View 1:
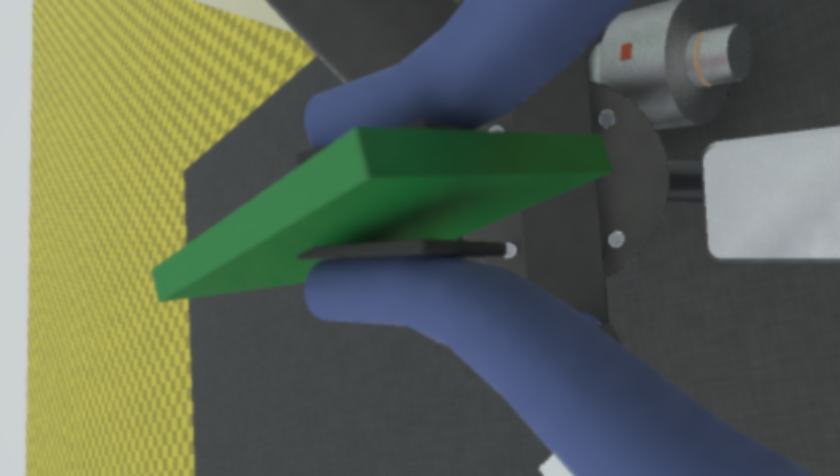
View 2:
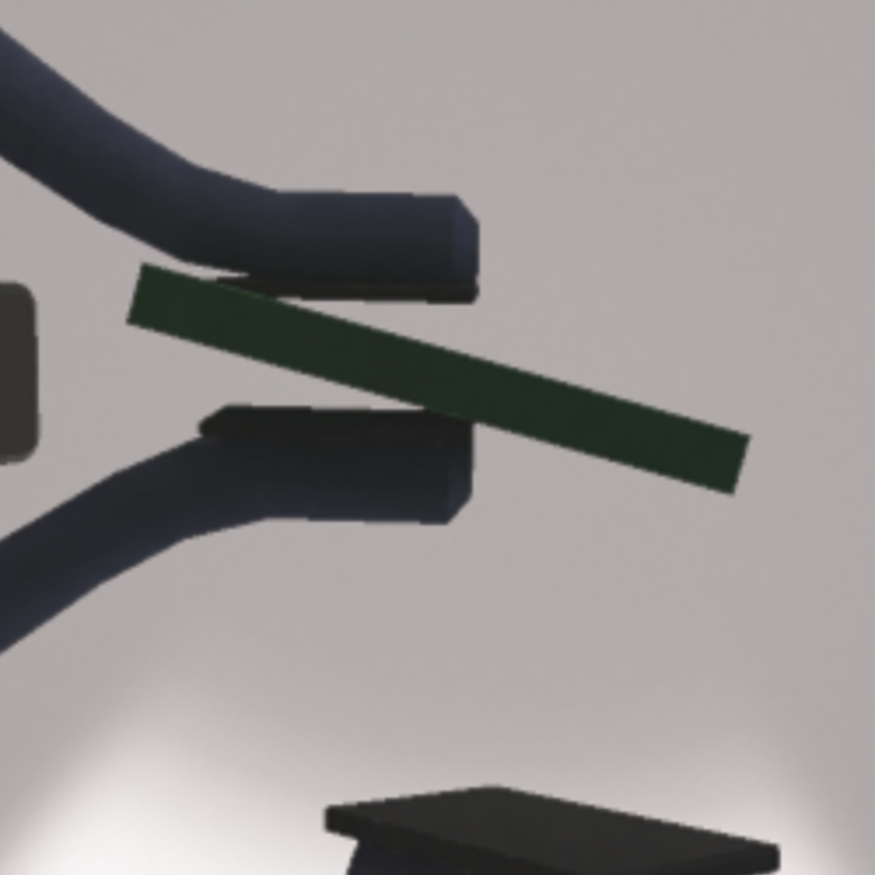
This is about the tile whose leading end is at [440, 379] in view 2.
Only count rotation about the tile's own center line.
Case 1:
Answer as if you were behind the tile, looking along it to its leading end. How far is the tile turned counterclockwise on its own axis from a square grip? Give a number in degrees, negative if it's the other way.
14

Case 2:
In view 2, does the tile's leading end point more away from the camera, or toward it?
toward

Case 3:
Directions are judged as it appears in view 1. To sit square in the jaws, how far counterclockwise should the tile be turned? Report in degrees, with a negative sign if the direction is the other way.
-14
